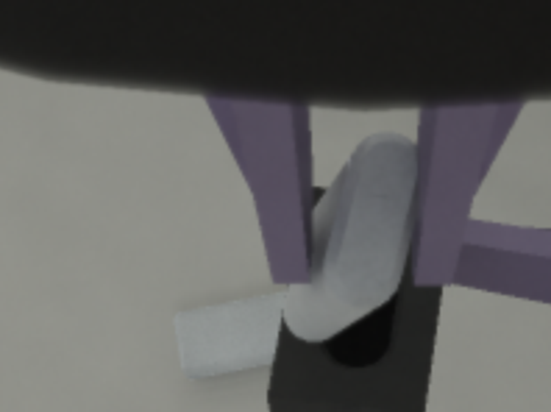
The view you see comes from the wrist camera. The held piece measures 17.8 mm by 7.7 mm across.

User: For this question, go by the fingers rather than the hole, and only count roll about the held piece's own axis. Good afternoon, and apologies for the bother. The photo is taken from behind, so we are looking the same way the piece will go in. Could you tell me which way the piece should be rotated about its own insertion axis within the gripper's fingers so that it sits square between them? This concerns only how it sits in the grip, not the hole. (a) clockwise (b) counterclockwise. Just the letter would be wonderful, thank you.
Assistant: b

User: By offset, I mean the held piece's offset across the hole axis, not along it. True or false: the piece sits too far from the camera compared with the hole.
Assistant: True

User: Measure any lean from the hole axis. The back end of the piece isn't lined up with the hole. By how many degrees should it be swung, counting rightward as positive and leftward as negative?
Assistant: -9°

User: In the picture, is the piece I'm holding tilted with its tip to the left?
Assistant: Yes

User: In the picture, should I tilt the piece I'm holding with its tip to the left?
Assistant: No

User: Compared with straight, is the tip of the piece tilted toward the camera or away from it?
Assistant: The tip is tilted 15° away from the camera.

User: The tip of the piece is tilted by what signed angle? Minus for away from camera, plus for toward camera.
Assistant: -15°

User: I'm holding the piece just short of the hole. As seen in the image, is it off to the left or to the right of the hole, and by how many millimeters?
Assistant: To the left, 5 mm

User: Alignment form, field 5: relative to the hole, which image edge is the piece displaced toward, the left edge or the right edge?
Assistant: Left edge

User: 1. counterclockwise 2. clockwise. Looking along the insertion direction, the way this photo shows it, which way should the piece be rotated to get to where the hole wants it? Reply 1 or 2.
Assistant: 1
